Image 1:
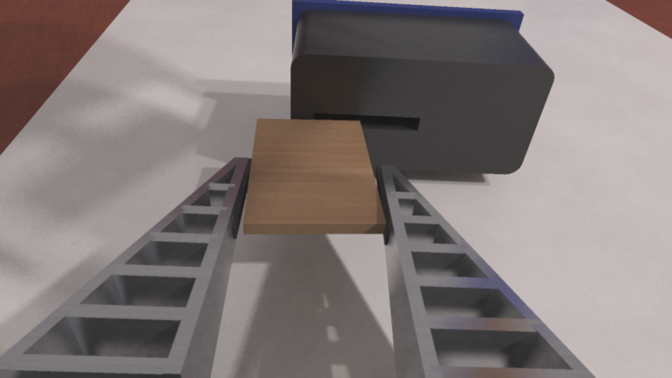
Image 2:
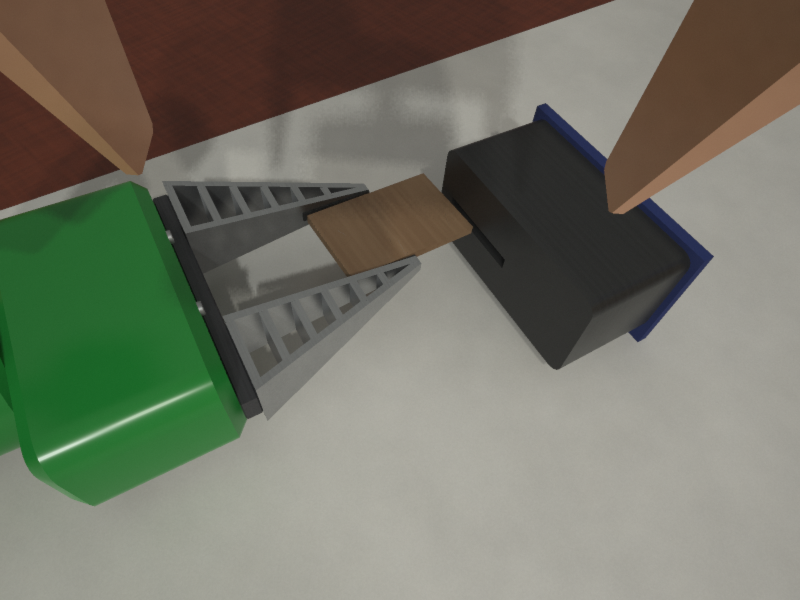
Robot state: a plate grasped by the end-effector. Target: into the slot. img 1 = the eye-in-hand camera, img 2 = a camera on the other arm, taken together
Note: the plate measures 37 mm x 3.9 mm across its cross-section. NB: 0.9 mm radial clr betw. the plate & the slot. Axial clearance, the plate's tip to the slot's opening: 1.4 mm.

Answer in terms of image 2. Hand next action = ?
Swing the plate's tail end 5° further from the camera, pivoting on its tip. Move the plate 16.3 mm toward the bottom of the picture and 13.3 mm nearer to the camera. Then push it straight in.
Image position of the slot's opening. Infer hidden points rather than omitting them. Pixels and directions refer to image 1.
[366, 122]
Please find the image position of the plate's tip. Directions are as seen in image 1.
[308, 124]
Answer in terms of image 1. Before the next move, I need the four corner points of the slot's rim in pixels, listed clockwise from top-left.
[313, 112], [420, 117], [417, 130], [313, 126]
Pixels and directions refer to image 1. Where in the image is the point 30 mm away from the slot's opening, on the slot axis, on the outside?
[372, 171]
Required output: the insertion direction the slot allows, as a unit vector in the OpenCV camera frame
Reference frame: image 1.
[-0.01, -0.63, 0.78]
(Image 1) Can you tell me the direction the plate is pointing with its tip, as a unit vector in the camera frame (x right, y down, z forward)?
[-0.08, -0.58, 0.81]
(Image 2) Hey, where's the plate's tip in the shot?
[446, 202]
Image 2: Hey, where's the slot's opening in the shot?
[476, 231]
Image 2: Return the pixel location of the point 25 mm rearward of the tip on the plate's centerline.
[399, 221]
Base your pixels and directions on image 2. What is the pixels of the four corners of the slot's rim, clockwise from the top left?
[452, 197], [505, 259], [502, 268], [451, 206]
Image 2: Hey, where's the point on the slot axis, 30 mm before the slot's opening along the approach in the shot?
[415, 256]
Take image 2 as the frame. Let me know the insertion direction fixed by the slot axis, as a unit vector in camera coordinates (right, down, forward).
[0.87, -0.38, 0.32]
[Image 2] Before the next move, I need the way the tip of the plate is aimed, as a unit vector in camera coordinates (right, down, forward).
[0.83, -0.39, 0.39]
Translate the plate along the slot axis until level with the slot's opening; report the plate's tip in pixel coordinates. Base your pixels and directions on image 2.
[449, 201]
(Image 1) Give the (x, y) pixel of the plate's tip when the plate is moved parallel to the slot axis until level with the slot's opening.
[309, 122]
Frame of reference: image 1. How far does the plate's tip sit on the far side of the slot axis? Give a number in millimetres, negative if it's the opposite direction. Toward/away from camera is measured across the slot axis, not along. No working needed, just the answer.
-0.5
